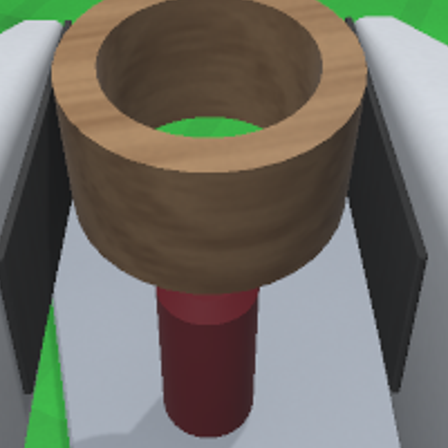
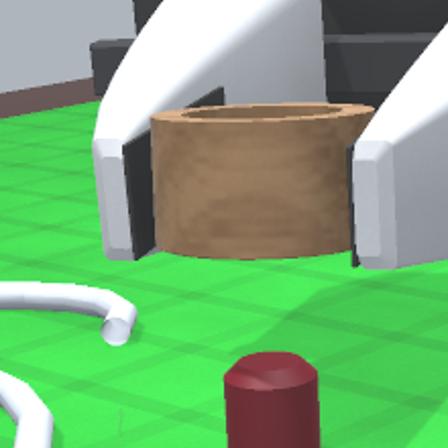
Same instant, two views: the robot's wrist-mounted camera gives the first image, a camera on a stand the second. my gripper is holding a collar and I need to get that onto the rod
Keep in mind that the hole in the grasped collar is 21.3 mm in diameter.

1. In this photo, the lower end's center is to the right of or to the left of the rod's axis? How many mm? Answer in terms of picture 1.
0.3 mm right
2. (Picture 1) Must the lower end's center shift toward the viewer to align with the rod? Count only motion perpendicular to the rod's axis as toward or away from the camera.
no
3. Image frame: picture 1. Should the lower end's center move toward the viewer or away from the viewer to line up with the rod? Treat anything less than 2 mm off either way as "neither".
neither
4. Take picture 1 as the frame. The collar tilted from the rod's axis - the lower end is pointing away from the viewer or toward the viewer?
away
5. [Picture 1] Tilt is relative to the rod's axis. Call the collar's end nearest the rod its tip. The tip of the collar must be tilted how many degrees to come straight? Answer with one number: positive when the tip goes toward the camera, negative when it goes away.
+4.2°
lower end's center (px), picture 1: (209, 183)
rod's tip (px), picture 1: (207, 271)
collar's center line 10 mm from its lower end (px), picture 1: (209, 115)
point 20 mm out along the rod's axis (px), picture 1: (206, 148)
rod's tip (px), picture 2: (269, 360)
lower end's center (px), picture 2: (265, 241)
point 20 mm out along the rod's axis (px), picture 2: (262, 216)
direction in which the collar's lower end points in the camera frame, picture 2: [0.04, 0.97, 0.26]
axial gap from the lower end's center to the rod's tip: 16.2 mm
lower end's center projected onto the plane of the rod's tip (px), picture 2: (271, 357)
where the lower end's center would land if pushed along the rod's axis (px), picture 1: (209, 280)
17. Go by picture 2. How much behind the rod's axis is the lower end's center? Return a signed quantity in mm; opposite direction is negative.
1.4
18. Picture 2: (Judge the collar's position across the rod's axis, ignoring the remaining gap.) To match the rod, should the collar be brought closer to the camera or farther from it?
Closer
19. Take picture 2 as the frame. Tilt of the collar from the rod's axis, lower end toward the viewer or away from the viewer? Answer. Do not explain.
toward
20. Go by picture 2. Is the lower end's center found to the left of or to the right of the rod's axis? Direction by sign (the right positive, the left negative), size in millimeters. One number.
0.2
